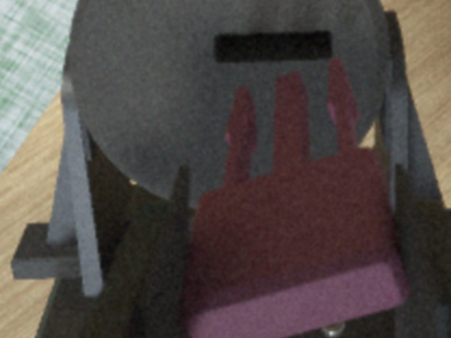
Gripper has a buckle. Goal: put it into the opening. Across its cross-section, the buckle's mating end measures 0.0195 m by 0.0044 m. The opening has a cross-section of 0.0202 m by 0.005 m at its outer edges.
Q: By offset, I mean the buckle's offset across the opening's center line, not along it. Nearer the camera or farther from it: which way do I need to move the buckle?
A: Nearer the camera.
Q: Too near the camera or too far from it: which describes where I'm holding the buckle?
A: Too far from it.
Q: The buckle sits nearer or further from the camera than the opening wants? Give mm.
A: Further, 3.9 mm.
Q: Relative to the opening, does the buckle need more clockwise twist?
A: Yes.
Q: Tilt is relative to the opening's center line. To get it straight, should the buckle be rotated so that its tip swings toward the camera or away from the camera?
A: Away from the camera
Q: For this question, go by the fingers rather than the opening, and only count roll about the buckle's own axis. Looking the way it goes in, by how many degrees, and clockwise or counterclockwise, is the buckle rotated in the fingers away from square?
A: It's rotated 18° counterclockwise away from square.
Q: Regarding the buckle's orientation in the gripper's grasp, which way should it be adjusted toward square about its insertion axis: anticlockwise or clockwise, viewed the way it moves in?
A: Clockwise
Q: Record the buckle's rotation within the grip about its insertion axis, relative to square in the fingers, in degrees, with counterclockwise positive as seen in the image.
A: +18°
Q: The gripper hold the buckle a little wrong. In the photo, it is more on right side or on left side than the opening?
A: Right side
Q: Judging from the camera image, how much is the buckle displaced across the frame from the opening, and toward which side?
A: 3.2 mm toward the right
